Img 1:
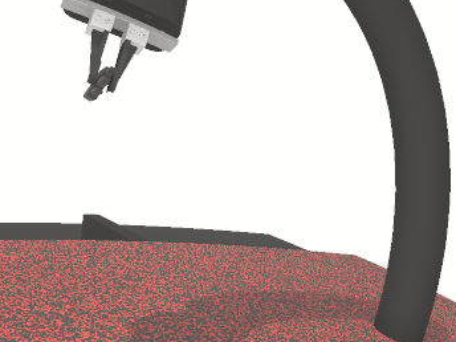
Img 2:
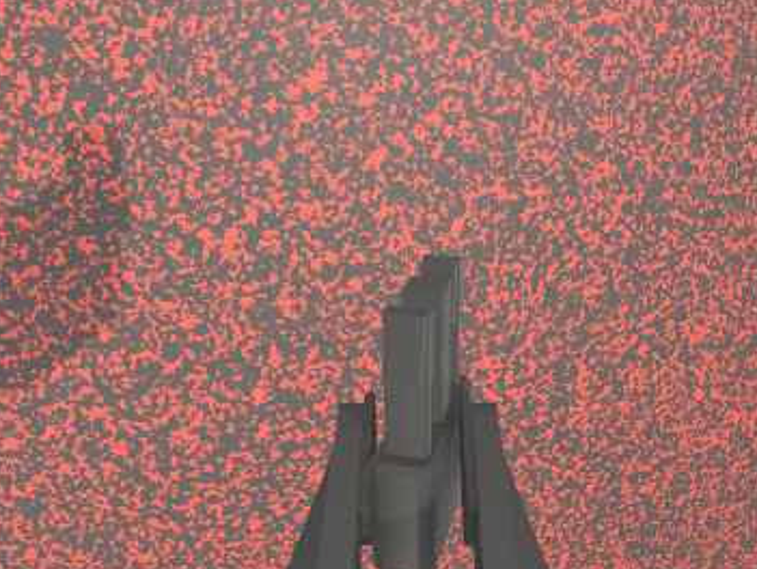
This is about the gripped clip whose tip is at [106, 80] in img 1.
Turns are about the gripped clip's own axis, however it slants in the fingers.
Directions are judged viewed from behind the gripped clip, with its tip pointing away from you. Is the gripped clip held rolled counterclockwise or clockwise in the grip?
Counterclockwise
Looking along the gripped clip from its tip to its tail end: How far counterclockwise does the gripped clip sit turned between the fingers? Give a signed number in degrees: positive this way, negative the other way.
-13
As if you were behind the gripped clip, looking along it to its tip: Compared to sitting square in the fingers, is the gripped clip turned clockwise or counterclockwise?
Counterclockwise
